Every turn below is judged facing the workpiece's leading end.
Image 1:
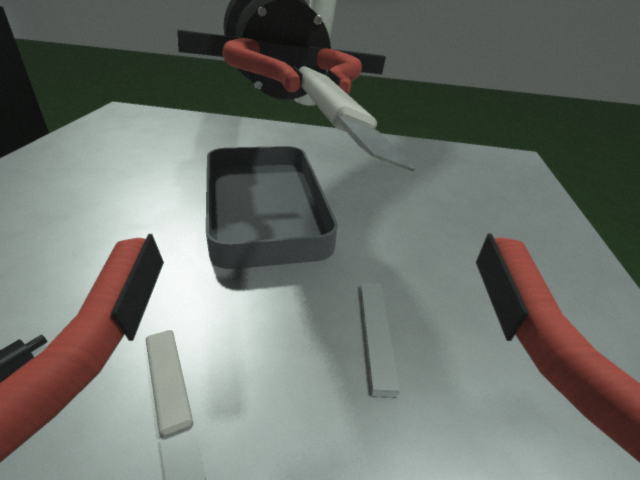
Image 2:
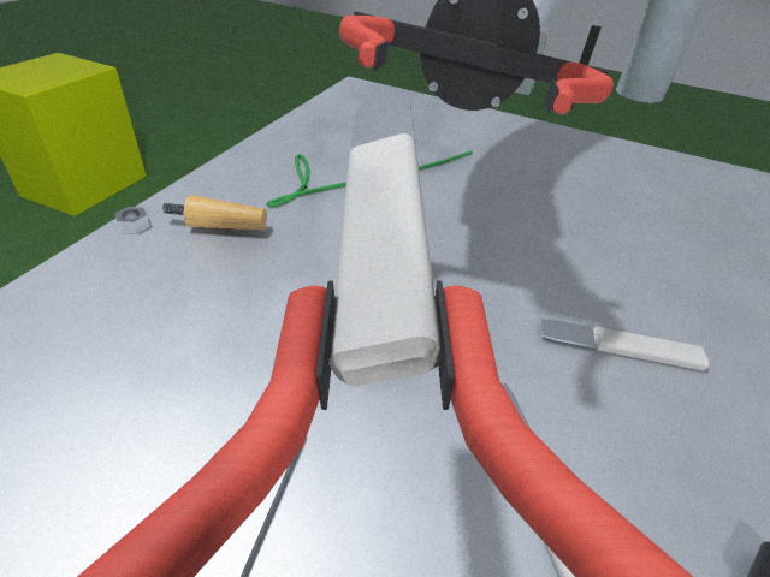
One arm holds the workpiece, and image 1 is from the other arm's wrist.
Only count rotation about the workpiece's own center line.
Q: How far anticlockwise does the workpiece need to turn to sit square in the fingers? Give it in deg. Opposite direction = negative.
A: 16
